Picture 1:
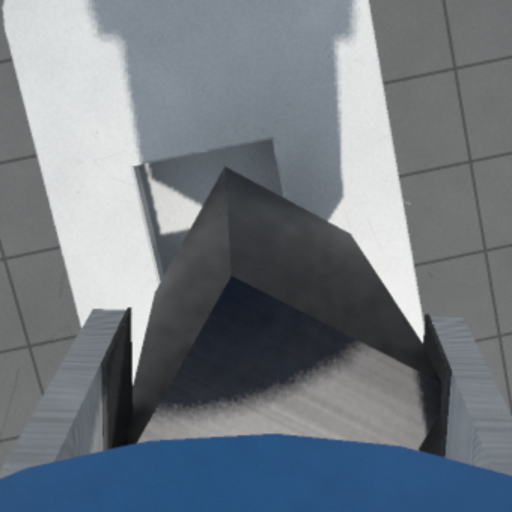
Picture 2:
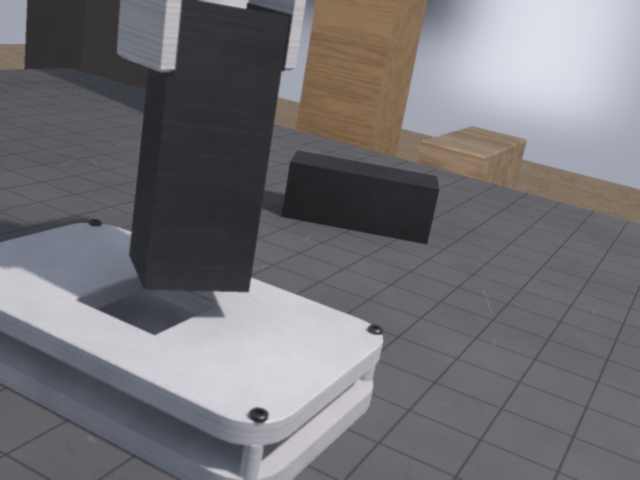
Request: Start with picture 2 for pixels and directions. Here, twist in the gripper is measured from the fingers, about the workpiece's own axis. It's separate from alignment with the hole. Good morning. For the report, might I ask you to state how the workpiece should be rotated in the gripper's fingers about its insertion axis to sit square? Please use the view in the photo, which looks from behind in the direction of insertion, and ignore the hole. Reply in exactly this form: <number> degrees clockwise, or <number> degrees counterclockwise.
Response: 28 degrees counterclockwise
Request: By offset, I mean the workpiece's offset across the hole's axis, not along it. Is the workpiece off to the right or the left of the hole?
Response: It's off to the right.
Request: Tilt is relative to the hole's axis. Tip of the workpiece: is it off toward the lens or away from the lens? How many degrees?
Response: Toward the lens, 4°
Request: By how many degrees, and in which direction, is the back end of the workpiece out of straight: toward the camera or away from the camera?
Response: 4°, away from the camera
